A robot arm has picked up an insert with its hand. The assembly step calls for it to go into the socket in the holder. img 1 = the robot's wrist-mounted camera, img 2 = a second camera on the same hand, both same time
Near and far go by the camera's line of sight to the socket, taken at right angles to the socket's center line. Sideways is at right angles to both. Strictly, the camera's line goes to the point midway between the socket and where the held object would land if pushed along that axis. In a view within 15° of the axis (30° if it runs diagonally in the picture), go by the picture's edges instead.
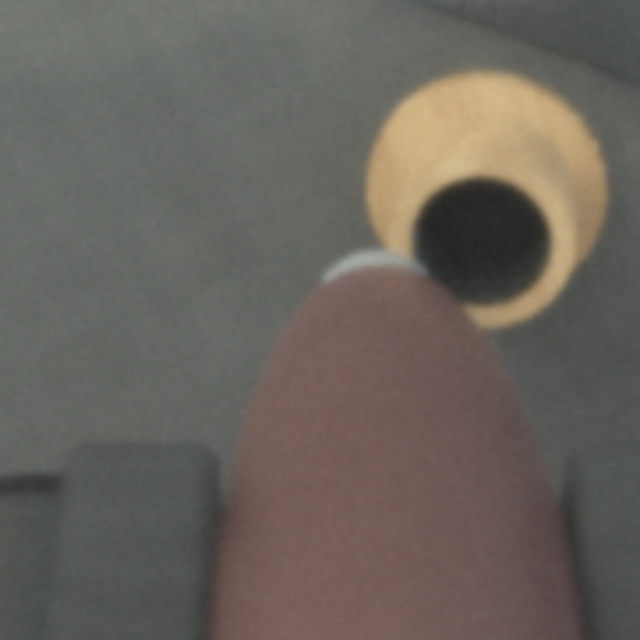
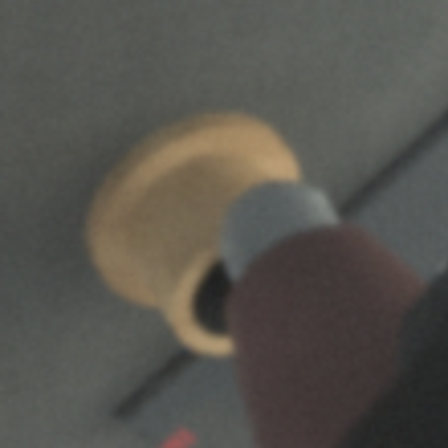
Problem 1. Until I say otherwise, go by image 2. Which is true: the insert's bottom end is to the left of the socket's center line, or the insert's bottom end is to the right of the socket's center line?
right
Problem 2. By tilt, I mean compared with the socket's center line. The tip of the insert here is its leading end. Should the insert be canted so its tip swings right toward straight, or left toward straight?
Left
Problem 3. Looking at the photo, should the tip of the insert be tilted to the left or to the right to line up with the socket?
To the left.
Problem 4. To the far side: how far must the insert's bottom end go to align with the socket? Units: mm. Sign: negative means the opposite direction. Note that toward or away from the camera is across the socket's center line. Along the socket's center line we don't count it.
6.0
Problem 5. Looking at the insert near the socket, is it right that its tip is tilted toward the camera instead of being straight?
Yes
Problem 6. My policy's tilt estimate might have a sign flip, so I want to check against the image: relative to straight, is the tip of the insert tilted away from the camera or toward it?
The tip is tilted toward the camera.
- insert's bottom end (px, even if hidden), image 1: (377, 297)
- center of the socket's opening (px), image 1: (481, 242)
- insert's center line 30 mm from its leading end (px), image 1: (393, 593)
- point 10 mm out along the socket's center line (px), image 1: (474, 317)
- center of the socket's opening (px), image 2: (249, 288)
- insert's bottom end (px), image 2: (265, 213)
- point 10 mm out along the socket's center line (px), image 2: (320, 387)
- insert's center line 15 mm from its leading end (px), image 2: (361, 386)
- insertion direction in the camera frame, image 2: [-0.47, -0.61, 0.63]
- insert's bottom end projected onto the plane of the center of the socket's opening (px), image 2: (259, 204)
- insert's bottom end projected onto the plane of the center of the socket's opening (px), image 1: (378, 290)
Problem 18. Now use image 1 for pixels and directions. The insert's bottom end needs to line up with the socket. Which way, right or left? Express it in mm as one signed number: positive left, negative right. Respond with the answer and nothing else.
-5.6
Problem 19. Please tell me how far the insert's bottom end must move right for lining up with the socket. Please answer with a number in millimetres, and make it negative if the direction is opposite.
5.6
